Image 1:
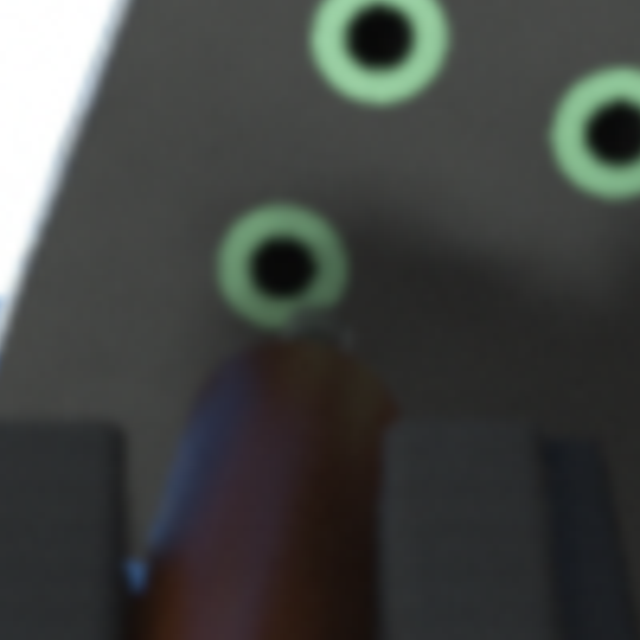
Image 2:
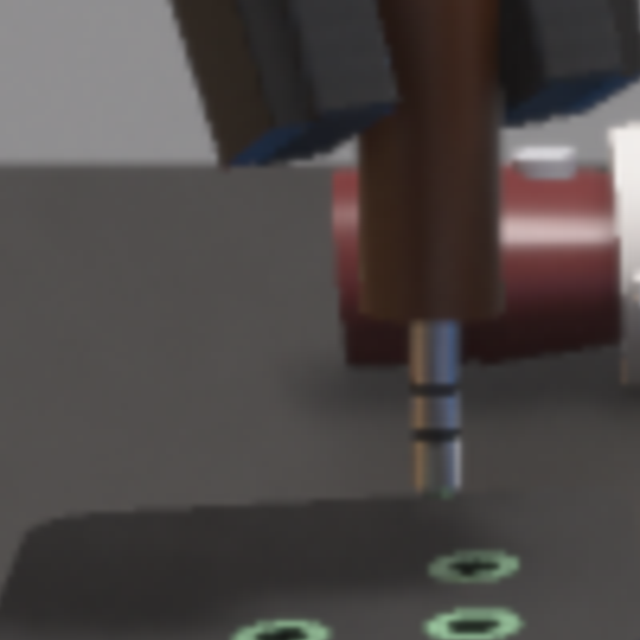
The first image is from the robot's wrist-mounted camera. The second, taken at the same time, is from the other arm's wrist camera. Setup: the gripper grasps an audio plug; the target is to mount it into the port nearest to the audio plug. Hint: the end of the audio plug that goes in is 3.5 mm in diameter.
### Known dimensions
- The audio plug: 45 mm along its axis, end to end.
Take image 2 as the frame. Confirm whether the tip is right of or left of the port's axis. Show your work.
Tip at (436, 492), port at (473, 567)
Gap along the axis ≈ 5.9 mm
Pushed straight in, it lands at (442, 566)
Its miss has a component of 31.3 px left
Scale that way ≈ 13.44 px/mm
Offset = 31.3 / 13.44 = 2.3 mm
Answer: Left
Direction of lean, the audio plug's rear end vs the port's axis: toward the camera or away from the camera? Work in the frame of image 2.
Away
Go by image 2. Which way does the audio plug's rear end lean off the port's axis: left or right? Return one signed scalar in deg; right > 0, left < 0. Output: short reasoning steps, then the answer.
Tip at (436, 492)
30 mm back along its center line: (428, 93)
If it were straight, that would be at (407, 97)
The difference has a component of 20.9 px right
At about 14.04 px/mm, that's 20.9 / 14.04 = 1.5 mm
Its rear end leans asin(1.5 / 30) = 3° that way, so its tip points left
Answer: +3
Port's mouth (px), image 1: (282, 267)
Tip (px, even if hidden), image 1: (317, 330)
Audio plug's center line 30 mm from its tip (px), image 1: (262, 593)
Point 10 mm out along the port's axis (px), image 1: (277, 333)
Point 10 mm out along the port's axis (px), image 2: (464, 440)
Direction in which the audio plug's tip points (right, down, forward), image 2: [-0.04, 0.96, 0.28]
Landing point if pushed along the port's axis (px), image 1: (319, 291)
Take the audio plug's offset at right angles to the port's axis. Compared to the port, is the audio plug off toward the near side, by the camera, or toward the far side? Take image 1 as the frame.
Toward the far side, 1.2 mm.
